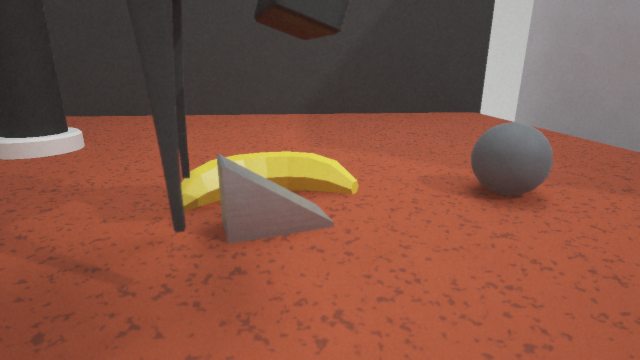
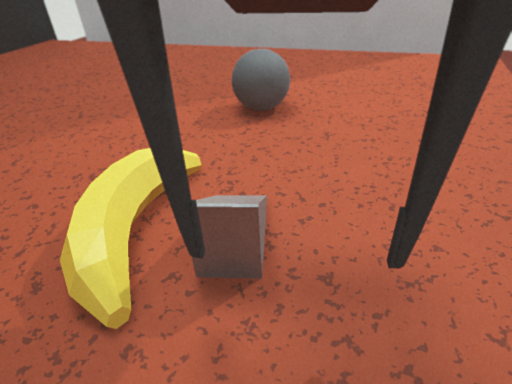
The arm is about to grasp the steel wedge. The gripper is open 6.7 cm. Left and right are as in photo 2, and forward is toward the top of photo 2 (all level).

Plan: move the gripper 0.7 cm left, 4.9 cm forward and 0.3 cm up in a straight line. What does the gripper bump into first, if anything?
The steel wedge
